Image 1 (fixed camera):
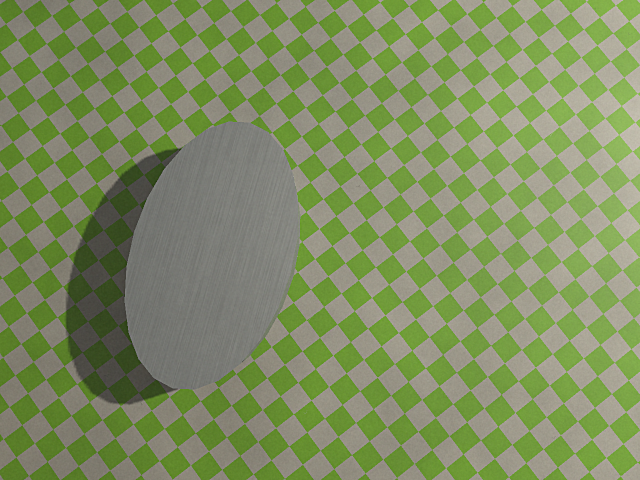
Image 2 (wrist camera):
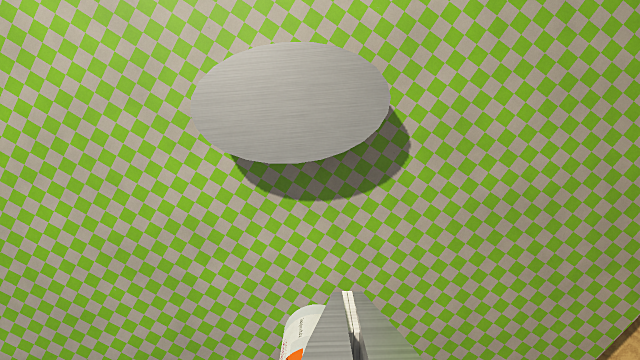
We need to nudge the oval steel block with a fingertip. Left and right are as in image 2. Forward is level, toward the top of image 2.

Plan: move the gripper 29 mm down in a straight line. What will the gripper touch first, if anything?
Nothing
